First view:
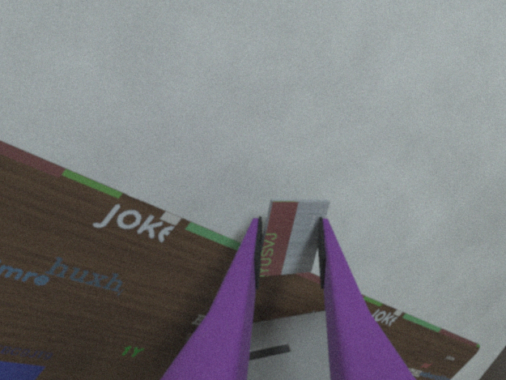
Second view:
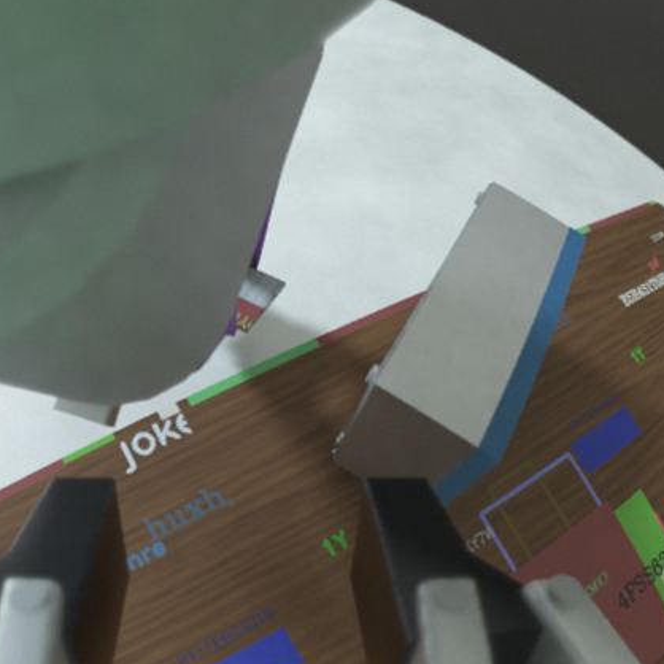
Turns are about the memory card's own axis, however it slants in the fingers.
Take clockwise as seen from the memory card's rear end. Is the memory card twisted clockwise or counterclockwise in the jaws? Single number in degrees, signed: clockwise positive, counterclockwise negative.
-24
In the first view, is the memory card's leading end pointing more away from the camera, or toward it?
Away
